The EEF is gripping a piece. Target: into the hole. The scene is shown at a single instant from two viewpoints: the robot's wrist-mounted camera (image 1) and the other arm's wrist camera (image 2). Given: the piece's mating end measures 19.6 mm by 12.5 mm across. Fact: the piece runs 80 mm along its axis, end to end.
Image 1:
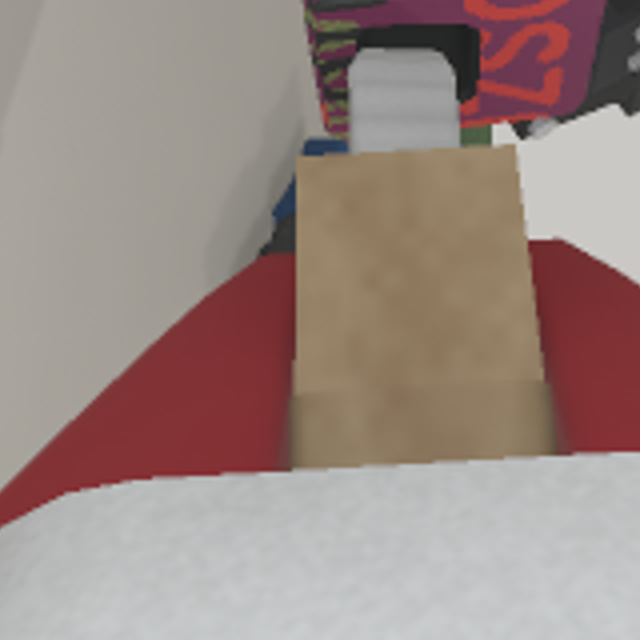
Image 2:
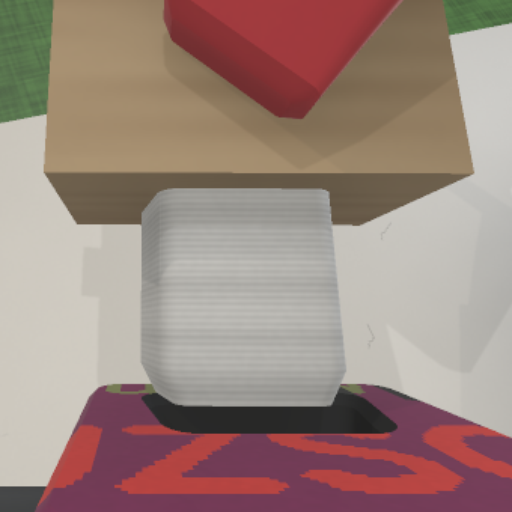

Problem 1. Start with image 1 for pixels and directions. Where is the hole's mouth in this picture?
(419, 71)
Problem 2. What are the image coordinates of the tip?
(402, 82)
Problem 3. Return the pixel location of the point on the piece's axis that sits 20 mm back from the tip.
(410, 232)
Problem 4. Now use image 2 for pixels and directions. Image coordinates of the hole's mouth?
(264, 409)
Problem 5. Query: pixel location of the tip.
(243, 397)
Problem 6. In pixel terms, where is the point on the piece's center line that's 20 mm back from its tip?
(234, 194)
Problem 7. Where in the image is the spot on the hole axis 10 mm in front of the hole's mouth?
(259, 296)
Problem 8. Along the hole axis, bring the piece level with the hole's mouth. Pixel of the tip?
(243, 403)
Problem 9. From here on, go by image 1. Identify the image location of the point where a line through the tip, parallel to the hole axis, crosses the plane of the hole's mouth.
(402, 79)
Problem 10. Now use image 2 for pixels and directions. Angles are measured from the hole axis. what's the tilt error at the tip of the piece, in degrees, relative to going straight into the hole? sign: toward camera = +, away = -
+4°
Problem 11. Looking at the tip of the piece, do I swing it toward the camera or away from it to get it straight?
Away
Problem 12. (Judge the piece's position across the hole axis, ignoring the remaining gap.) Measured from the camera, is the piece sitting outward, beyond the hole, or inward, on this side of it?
Outward
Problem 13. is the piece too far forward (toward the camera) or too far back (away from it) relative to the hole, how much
too far back, 2 mm
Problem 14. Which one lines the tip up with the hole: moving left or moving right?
right
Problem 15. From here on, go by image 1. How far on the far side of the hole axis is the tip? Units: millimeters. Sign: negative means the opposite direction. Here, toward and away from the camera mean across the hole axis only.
+1
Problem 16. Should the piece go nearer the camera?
Yes
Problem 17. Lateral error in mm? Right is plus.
-2 mm
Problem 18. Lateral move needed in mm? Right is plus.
2 mm
